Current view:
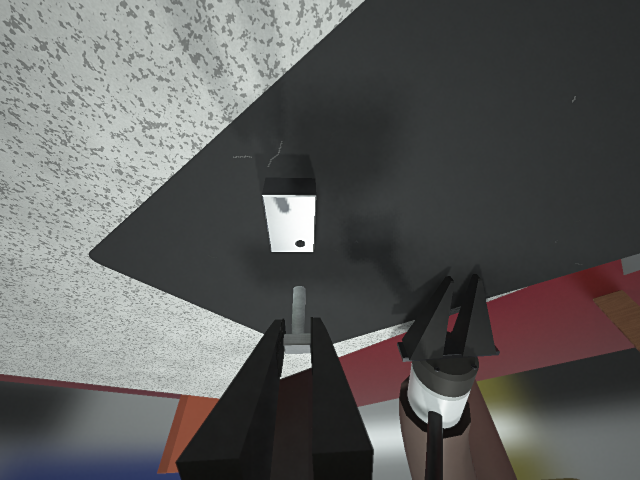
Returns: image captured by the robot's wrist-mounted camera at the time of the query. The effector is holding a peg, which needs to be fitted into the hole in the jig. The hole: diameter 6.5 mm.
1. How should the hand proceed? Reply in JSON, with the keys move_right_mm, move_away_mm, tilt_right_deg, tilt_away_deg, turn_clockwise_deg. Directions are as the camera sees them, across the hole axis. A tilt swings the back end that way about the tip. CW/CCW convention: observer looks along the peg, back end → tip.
{"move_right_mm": 0.0, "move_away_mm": -0.1, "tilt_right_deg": 0, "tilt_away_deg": 0, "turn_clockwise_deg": 0}
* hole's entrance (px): [300, 243]
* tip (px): [299, 288]
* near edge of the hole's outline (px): [300, 240]
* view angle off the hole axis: 47 degrees
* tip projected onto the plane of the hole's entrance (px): [300, 243]
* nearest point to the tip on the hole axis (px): [299, 288]
